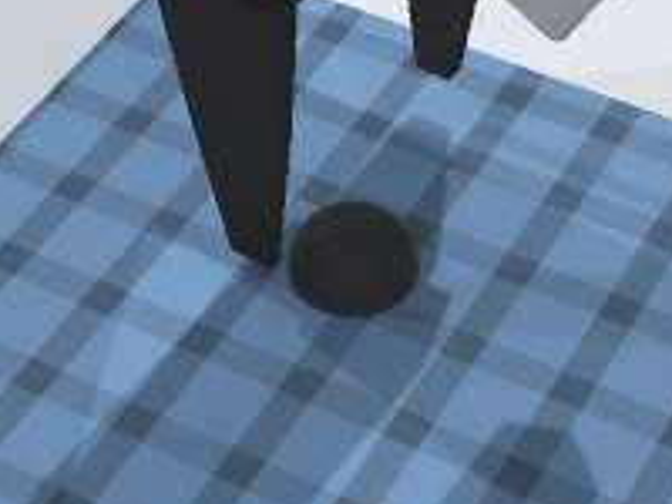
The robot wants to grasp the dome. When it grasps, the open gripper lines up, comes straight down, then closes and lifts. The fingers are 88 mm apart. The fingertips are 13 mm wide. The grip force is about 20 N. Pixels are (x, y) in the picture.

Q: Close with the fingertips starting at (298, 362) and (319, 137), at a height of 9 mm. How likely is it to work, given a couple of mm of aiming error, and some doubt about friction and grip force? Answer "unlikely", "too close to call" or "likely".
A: too close to call
